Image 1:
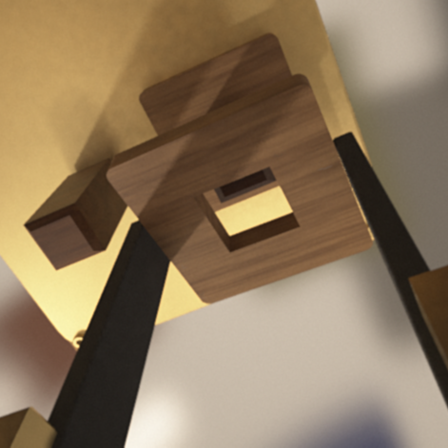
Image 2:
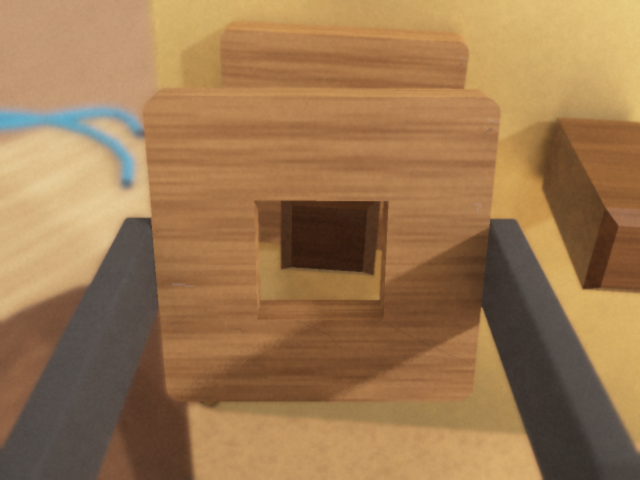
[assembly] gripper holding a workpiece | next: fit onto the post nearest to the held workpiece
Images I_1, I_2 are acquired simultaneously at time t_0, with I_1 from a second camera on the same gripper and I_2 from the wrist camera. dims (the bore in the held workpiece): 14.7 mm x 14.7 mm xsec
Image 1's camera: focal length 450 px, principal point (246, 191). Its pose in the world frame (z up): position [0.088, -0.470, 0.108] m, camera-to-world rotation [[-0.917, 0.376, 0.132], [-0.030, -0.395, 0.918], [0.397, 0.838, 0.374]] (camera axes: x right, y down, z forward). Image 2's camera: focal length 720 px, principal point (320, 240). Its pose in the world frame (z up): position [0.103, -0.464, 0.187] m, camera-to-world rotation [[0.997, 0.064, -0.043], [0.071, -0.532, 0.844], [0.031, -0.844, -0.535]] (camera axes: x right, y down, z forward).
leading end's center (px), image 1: (247, 196)
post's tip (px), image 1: (236, 168)
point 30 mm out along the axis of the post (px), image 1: (238, 243)
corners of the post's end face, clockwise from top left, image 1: (204, 157), (248, 138), (267, 180), (224, 197)
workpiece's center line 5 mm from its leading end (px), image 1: (248, 212)
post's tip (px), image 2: (328, 239)
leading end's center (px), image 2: (320, 244)
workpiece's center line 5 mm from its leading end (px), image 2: (320, 261)
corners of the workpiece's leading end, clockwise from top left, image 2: (150, 87), (491, 88), (463, 378), (174, 378)
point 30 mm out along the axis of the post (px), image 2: (308, 407)
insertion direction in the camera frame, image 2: [0.07, -0.53, 0.84]
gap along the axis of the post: 7 mm
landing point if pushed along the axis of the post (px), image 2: (324, 215)
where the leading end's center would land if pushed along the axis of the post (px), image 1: (246, 182)
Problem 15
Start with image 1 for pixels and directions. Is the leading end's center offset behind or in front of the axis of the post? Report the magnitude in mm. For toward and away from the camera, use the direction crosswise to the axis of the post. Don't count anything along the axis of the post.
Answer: behind, 3 mm
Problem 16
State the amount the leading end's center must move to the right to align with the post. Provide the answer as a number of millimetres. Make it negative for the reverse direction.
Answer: -2
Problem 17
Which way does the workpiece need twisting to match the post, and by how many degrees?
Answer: Clockwise, 1.7°
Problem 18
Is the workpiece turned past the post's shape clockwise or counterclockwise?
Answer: counterclockwise
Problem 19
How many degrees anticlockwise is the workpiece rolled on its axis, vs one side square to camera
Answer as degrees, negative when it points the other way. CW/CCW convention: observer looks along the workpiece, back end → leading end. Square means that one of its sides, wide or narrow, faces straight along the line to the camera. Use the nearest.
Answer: 22.1
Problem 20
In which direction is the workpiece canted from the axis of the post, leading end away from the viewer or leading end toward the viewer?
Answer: toward
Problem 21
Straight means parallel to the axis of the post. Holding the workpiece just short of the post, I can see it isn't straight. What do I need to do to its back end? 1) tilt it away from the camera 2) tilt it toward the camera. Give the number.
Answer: 2
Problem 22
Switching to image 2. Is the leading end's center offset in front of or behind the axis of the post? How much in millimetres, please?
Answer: in front, 3 mm
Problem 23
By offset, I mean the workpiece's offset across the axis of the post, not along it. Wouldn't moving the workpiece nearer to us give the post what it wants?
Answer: No
